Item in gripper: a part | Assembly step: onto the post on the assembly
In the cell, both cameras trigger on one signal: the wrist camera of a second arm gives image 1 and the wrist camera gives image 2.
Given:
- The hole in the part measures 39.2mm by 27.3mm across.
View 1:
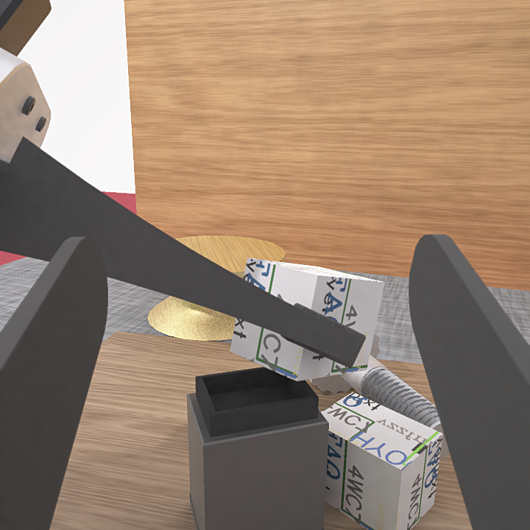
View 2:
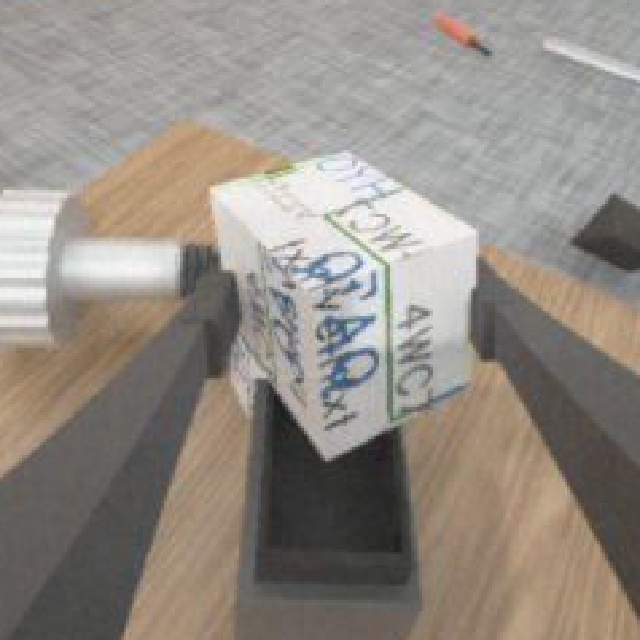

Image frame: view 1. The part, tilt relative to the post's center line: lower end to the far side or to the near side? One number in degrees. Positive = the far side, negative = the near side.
-13
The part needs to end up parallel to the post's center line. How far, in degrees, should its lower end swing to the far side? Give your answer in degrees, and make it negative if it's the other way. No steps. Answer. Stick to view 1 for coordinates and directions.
+13
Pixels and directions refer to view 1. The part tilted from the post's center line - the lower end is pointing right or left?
Left
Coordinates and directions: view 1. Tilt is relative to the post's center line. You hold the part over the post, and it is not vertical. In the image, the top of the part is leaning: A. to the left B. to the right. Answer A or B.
B
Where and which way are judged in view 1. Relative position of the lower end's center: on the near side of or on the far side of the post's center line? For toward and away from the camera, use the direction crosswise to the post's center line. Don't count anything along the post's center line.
Far side
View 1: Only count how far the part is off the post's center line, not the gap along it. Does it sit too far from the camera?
Yes.
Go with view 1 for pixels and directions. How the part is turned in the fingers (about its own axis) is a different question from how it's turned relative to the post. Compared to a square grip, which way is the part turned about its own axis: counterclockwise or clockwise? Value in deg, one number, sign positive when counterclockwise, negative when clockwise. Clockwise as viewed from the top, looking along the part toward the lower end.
+28
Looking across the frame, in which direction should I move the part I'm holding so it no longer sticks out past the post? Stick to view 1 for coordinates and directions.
To the left.
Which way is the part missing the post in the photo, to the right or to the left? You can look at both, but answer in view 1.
It's missing it to the right.
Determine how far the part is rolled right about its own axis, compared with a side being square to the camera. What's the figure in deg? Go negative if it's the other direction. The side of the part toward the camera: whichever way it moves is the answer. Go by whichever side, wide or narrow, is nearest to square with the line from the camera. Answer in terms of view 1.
-36
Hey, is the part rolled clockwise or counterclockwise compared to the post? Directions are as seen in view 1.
Counterclockwise
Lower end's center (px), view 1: [300, 361]
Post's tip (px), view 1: [254, 386]
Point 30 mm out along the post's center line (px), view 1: [255, 309]
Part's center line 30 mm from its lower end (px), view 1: [316, 281]
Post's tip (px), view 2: [333, 455]
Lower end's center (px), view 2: [340, 355]
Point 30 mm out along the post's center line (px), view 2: [351, 360]
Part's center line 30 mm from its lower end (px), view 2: [332, 227]
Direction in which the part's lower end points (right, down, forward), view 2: [0.06, 0.90, 0.43]
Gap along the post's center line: 8 mm
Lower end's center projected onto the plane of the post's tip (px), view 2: [336, 378]
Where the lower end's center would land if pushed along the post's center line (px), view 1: [299, 381]
